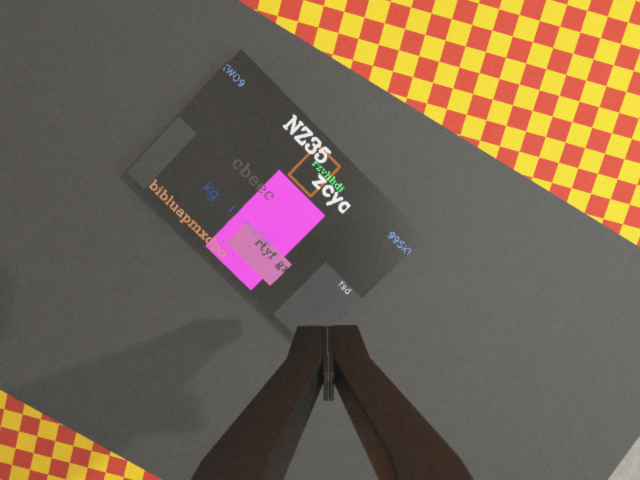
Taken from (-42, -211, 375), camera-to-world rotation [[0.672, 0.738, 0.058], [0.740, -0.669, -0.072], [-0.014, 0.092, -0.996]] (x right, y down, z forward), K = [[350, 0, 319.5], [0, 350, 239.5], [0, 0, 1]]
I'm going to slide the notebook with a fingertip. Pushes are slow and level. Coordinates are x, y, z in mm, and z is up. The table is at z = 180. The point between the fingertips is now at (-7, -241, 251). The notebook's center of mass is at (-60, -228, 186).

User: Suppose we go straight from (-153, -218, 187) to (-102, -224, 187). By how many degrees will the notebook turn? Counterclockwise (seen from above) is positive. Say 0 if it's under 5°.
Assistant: 0
